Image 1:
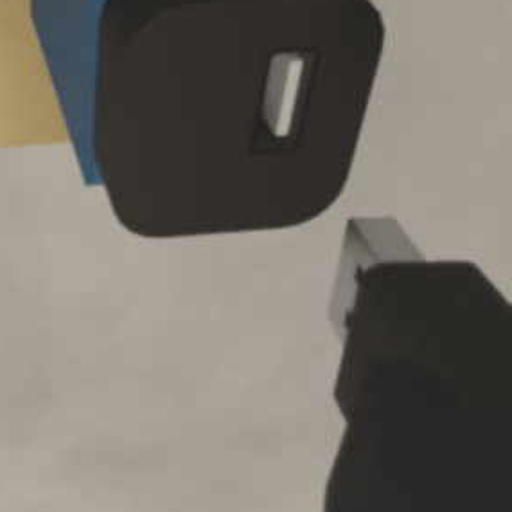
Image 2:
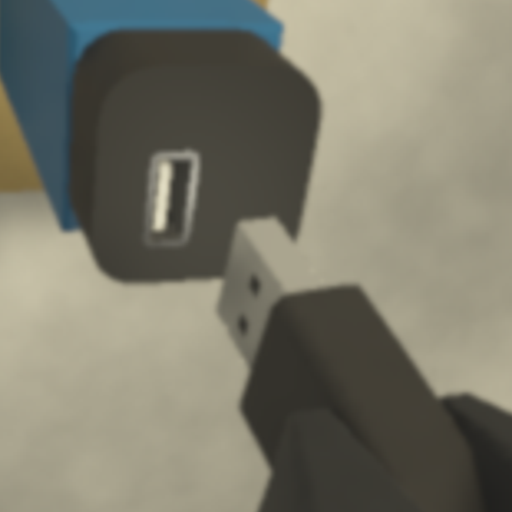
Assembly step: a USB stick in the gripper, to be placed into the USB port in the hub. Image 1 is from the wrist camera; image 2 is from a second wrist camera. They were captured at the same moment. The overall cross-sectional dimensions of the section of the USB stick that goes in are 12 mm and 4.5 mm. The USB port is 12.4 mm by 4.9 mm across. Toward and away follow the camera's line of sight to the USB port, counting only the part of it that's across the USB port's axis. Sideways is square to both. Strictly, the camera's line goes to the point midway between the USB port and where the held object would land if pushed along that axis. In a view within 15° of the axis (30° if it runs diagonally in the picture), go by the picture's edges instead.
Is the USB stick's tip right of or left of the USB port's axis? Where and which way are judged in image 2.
Right

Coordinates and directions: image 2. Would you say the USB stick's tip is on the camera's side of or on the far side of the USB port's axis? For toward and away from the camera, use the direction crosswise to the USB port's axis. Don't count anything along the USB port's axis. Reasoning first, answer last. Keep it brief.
Image 2: tip at [243, 264], USB port at [170, 200]
Image 1: tip at [358, 268], USB port at [283, 102]
Let g be the gap along the axis, d the offset away from image 2's camera, and s the offset to the right in image 2
s ≈ 3.3 mm
In image 2 it looks 9.5 mm out along the axis: 0.57 g + 0.82 d - 0.02 s = 9.5
In image 1 it looks 18.3 mm out along the axis: 0.57 g - 0.82 d - 0.07 s = 18.3
Solving: g = 24.6 mm, d = -5.5 mm
Answer: Camera's side

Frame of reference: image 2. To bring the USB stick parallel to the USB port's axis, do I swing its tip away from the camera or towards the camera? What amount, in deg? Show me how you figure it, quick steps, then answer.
Tip at [243, 264]
20 mm back along its center line: [335, 411]
If it were straight, that would be at [321, 395]
The difference has a component of 23.2 px away from the camera
At about 7.16 px/mm, that's 23.2 / 7.16 = 3.2 mm
Its back end leans asin(3.2 / 20) = 9° that way, so its tip points towards the camera
Answer: Away, 9 degrees
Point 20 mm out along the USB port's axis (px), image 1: [350, 191]
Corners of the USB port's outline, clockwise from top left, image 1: [272, 54], [314, 51], [294, 147], [254, 150]
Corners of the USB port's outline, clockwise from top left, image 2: [157, 157], [193, 156], [182, 240], [148, 242]
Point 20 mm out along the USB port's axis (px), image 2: [223, 290]
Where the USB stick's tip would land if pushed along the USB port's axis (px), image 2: [172, 155]
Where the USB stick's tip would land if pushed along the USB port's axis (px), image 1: [277, 150]
